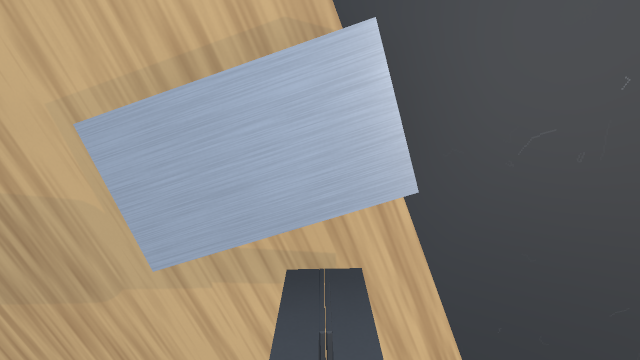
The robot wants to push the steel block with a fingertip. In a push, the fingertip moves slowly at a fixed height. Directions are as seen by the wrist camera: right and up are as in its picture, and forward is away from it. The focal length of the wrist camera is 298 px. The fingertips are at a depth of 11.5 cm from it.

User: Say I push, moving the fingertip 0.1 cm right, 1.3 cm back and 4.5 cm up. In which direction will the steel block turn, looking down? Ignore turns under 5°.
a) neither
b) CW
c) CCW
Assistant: c
